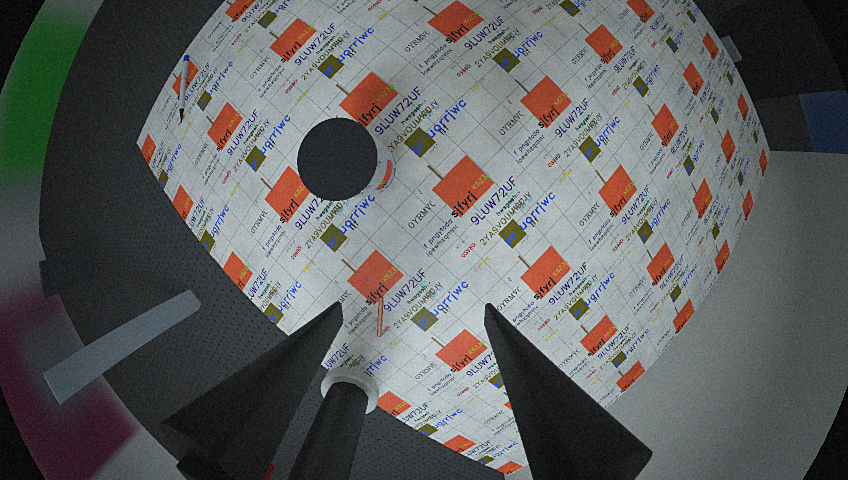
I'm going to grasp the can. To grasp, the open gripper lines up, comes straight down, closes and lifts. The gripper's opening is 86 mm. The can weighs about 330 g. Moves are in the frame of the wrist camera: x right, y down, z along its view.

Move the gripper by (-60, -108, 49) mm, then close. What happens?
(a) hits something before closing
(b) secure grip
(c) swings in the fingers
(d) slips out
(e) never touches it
b

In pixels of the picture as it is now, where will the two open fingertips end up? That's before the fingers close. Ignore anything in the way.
(292, 163) and (392, 157)

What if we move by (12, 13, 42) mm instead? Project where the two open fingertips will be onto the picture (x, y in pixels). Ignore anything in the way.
(373, 314) and (487, 315)

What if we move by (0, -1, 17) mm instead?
(349, 303) and (479, 304)

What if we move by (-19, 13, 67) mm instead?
(344, 305) and (445, 307)

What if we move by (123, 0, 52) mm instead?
(515, 294) and (601, 289)
